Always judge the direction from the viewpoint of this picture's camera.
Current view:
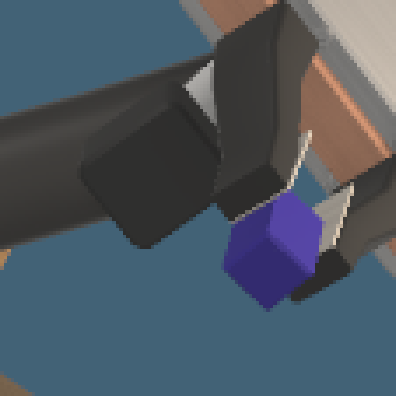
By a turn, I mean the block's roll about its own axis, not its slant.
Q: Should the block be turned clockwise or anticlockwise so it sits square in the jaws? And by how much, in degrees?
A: 8° clockwise
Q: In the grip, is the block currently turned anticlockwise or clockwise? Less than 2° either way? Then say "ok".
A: anticlockwise
